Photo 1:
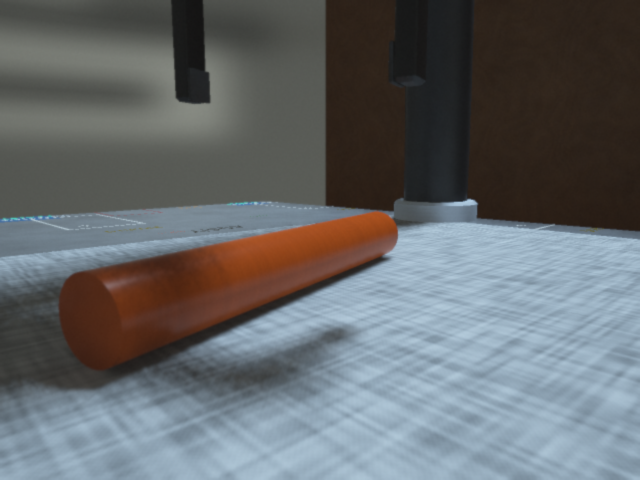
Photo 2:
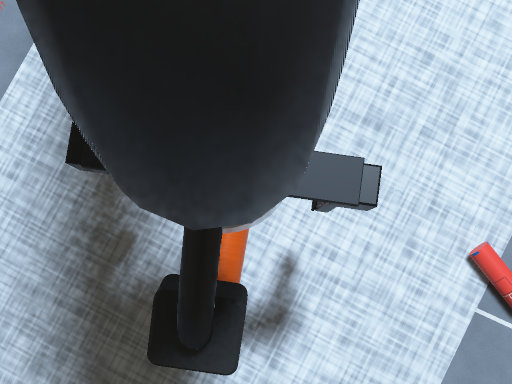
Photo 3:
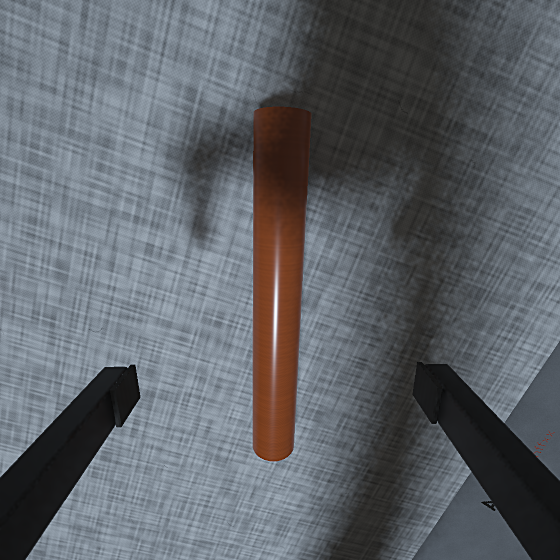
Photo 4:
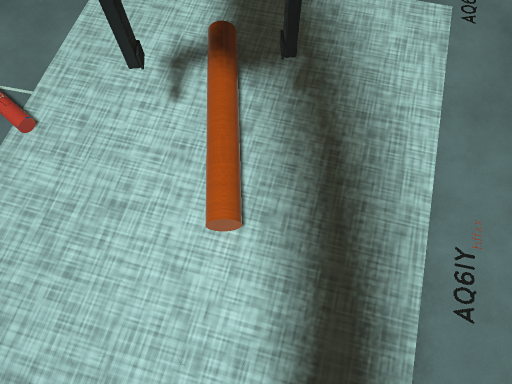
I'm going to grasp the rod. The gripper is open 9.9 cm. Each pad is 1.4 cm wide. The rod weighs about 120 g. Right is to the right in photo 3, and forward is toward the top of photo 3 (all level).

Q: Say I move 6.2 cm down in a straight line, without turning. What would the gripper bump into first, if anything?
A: Nothing
